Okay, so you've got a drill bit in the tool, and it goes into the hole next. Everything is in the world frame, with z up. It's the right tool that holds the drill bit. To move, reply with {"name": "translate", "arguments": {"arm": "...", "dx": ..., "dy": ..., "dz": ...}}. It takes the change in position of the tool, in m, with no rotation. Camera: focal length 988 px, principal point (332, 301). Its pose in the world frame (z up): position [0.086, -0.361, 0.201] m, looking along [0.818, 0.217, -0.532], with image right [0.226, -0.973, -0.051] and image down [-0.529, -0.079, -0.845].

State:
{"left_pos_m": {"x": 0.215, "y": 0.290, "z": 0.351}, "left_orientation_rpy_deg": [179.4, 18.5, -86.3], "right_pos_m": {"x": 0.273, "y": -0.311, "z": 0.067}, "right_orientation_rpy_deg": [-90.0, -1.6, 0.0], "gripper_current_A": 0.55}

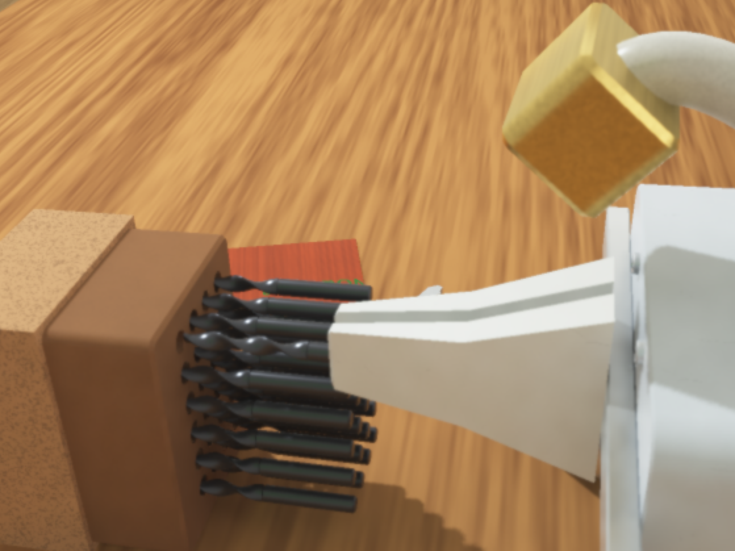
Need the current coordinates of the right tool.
{"x": 0.273, "y": -0.311, "z": 0.067}
